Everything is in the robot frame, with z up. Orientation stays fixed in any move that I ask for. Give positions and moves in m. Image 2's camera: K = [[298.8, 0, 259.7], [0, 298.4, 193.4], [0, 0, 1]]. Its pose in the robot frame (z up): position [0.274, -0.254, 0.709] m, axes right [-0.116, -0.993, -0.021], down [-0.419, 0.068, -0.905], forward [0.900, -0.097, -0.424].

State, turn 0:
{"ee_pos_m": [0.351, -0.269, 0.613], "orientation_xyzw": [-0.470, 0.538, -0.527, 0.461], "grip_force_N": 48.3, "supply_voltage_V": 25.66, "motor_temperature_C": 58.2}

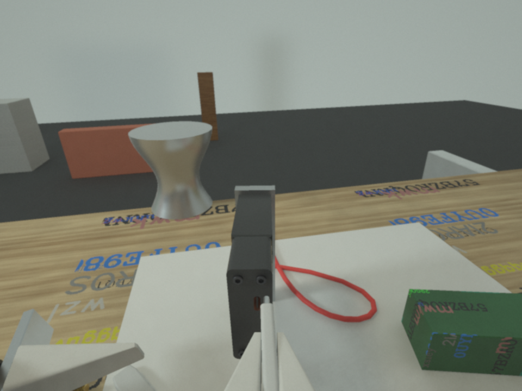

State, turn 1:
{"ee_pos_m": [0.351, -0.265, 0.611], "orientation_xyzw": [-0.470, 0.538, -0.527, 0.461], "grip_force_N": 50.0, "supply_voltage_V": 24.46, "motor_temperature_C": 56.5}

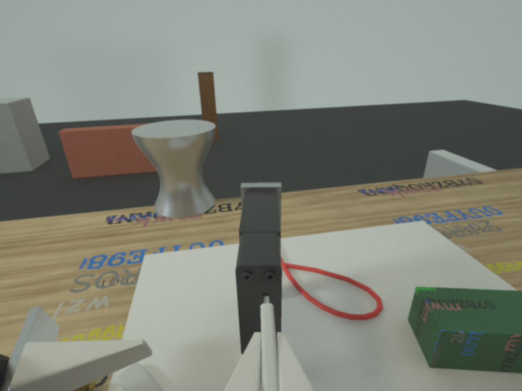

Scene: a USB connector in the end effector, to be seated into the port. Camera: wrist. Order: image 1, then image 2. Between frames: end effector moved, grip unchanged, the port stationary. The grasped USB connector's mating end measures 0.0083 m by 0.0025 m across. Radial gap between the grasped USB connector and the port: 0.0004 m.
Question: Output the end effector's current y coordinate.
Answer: -0.265
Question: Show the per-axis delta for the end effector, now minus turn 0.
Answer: [0.000, 0.004, -0.002]
